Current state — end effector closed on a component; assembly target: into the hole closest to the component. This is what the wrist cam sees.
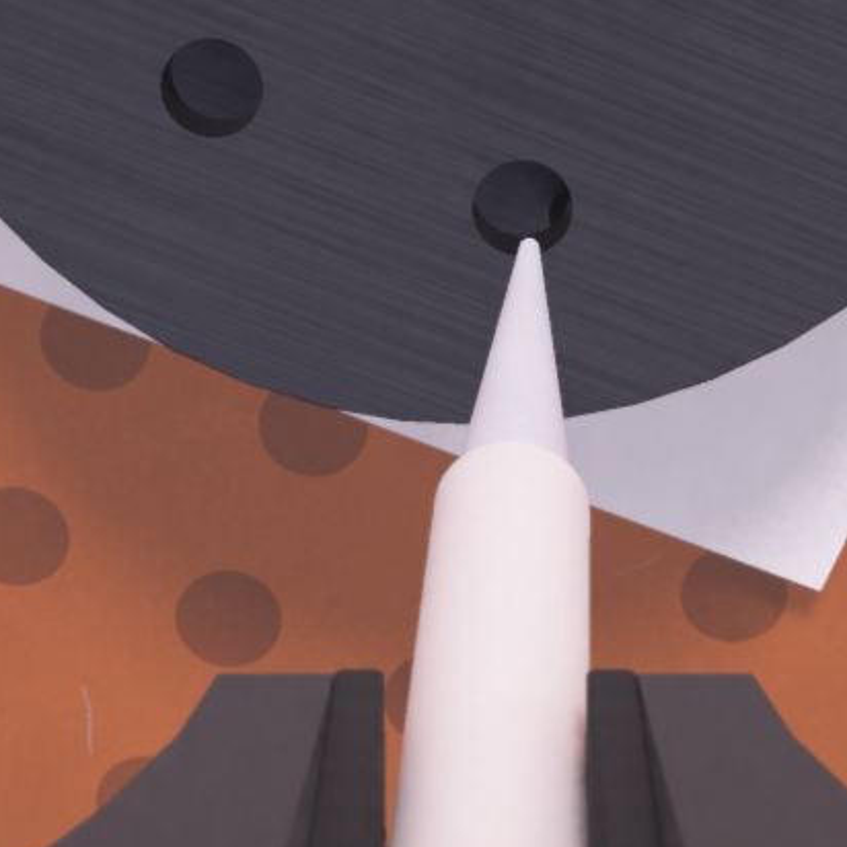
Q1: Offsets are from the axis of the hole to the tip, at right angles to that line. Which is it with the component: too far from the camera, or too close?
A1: Too close to the camera, 2 mm.
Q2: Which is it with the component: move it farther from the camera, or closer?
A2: Move it farther from the camera, 2 mm.
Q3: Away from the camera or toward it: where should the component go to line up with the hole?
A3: Away from it
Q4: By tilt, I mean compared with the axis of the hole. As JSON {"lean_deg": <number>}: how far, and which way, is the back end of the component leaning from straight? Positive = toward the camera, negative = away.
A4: {"lean_deg": -6}
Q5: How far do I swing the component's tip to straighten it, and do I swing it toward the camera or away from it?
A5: 6°, away from the camera
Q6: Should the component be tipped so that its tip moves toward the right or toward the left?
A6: Its tip should move toward the left.
